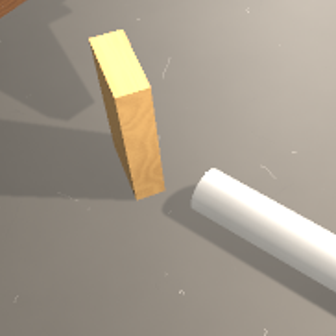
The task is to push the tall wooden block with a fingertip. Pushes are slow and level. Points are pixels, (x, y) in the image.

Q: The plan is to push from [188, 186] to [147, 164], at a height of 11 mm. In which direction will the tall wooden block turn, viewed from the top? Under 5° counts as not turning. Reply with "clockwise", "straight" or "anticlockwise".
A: clockwise
